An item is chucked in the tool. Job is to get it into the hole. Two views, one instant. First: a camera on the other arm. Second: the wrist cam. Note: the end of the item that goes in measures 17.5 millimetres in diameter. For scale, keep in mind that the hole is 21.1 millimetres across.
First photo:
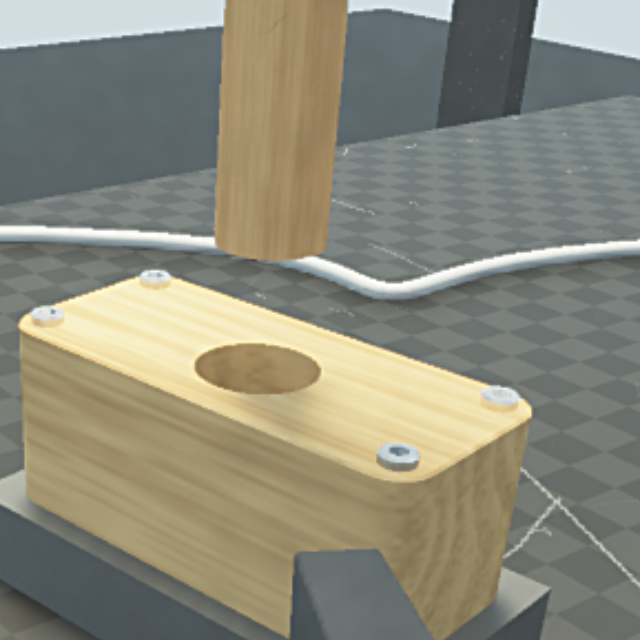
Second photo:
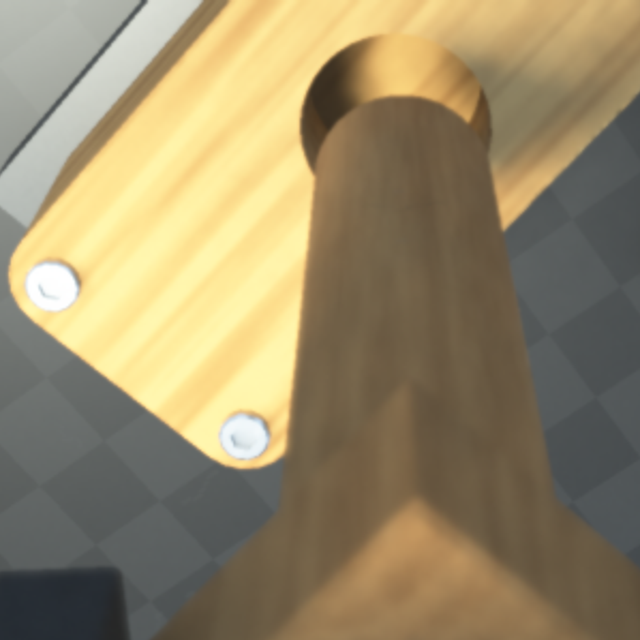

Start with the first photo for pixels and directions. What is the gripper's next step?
It's lined up and straight, so slide it straight in.

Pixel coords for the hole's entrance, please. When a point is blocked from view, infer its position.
(257, 367)

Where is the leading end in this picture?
(270, 242)

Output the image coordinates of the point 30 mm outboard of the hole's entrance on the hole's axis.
(269, 186)

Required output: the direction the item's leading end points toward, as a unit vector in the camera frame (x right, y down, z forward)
[-0.01, 0.85, 0.52]

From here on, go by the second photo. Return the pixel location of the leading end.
(403, 183)

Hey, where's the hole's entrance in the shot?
(396, 130)

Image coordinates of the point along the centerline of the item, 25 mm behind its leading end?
(407, 269)

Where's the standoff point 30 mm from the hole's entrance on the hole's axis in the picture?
(398, 216)

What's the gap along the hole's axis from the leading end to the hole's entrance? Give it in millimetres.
22 mm

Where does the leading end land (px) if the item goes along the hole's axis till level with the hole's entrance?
(401, 124)

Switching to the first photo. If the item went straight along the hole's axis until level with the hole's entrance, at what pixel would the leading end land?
(261, 369)
